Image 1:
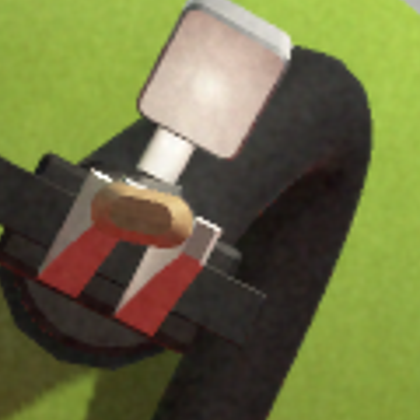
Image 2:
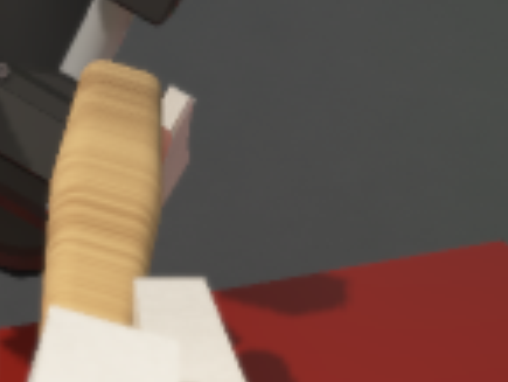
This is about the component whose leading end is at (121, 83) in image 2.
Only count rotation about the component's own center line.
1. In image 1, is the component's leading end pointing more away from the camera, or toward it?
toward
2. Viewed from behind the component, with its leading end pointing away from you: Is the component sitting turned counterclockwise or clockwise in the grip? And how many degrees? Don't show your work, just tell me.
15.6° clockwise
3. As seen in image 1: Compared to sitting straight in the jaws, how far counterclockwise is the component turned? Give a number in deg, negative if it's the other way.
15.6
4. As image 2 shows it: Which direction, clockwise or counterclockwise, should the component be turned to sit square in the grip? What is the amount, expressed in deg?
15.6° counterclockwise
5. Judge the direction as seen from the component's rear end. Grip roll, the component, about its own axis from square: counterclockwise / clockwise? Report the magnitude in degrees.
15.6° clockwise
